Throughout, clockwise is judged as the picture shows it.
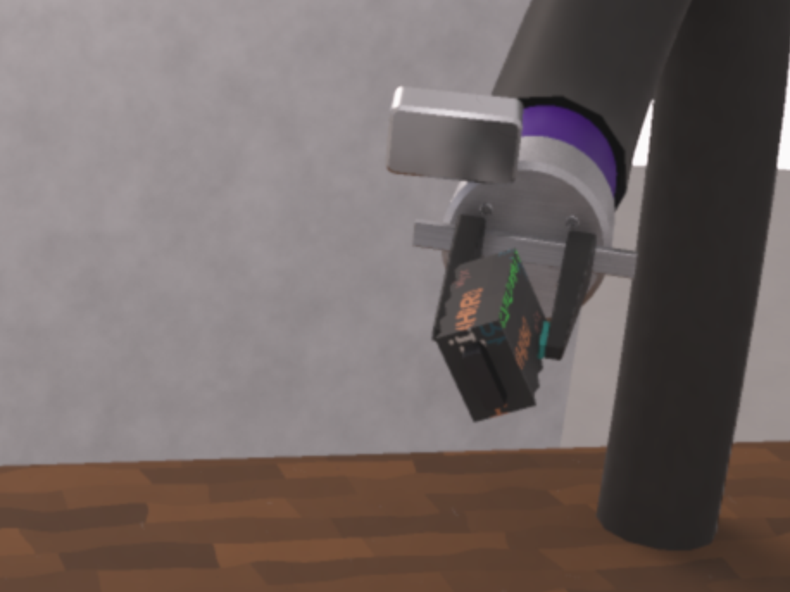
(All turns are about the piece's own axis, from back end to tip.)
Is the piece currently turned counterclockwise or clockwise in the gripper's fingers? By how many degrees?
28 deg counterclockwise
